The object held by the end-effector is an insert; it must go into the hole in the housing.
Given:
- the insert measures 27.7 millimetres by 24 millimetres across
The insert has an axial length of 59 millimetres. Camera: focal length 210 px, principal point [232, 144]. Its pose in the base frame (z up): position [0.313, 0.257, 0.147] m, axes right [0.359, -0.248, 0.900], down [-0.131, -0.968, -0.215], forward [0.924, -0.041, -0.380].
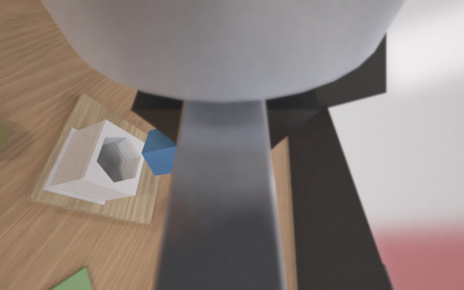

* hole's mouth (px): [121, 158]
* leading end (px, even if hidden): [159, 153]
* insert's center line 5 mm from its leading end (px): [166, 151]
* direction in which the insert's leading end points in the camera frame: [-0.90, 0.17, 0.40]
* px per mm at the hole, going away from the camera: 1.4
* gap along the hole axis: 27.9 mm
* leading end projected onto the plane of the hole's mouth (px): [124, 162]
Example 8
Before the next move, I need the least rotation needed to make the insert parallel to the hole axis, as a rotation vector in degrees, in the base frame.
[-2, 2, 0]
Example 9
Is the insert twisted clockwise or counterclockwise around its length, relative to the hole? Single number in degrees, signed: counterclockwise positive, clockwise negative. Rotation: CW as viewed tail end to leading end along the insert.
-3
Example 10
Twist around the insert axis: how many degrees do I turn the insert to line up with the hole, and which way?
3°, counterclockwise
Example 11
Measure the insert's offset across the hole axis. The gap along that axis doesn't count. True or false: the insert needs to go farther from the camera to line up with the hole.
False
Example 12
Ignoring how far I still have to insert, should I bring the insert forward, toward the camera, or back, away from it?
I should bring it forward.
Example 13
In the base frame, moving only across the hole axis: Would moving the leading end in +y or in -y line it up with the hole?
+y
